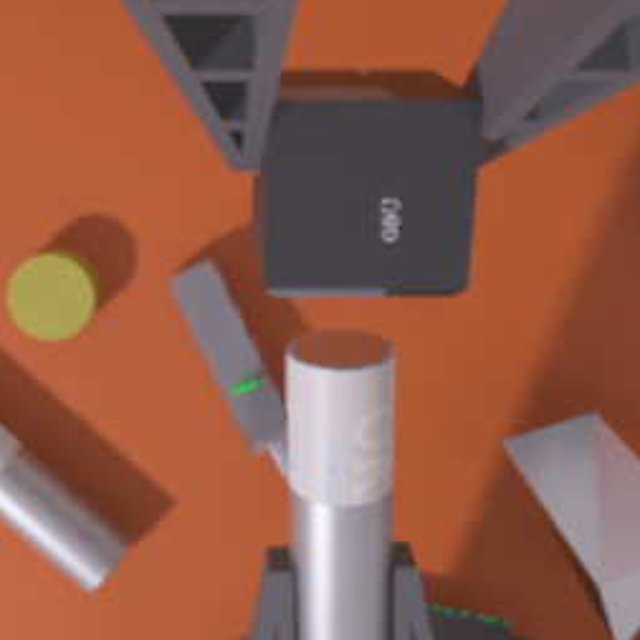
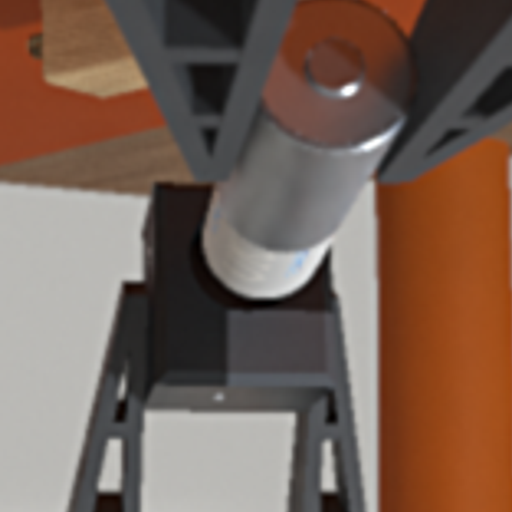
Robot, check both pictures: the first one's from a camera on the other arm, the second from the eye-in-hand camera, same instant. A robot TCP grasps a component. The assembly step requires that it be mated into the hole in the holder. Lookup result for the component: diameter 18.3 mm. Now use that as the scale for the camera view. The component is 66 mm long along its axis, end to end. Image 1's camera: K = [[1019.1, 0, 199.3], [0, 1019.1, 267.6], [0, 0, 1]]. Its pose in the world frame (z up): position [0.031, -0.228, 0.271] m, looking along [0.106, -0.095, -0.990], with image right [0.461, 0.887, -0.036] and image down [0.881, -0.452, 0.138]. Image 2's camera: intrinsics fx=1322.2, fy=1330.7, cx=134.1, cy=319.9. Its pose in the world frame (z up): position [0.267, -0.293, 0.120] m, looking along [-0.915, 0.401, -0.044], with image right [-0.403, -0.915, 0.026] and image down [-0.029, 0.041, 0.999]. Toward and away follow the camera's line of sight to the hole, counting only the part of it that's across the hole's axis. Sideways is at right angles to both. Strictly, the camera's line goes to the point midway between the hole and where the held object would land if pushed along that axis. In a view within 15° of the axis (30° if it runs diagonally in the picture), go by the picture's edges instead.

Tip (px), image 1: x=340, y=347
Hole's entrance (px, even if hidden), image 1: x=344, y=257
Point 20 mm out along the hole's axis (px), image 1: x=339, y=367
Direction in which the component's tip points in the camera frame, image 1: [-0.04, -0.95, -0.31]
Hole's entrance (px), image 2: x=245, y=255
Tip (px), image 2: x=262, y=240
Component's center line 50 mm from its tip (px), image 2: x=312, y=122
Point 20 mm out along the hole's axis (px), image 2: x=265, y=220
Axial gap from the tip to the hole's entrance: 15.5 mm
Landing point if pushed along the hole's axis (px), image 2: x=247, y=267
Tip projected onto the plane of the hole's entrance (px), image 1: x=344, y=261
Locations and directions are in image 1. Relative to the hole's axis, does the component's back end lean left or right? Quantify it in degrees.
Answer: Right, 2°
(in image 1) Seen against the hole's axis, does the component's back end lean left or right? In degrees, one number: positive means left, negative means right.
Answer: -2
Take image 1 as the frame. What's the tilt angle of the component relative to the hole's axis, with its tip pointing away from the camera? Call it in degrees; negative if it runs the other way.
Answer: 0
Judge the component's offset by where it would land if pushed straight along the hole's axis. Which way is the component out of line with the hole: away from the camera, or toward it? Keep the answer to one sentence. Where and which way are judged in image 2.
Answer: It is out of line toward the camera.
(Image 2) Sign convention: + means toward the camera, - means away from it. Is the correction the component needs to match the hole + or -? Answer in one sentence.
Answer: The correction is -.
